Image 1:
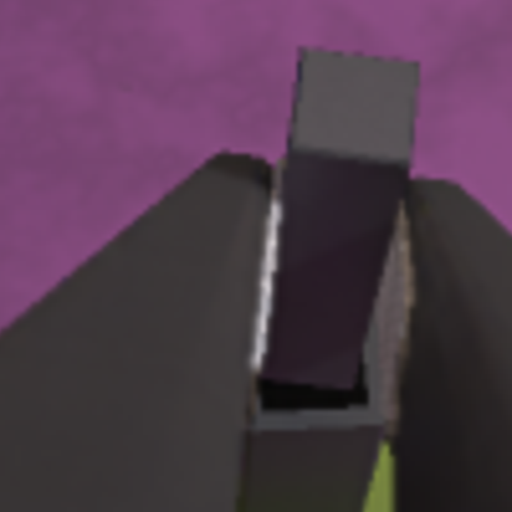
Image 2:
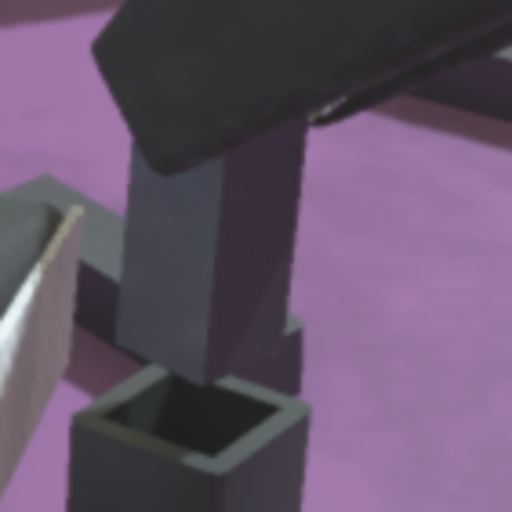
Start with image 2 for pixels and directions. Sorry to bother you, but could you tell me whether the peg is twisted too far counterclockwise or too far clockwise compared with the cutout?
Clockwise
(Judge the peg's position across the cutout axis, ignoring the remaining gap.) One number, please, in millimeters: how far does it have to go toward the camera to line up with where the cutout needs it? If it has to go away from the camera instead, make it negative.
-0.9 mm
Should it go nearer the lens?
No
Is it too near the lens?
Yes
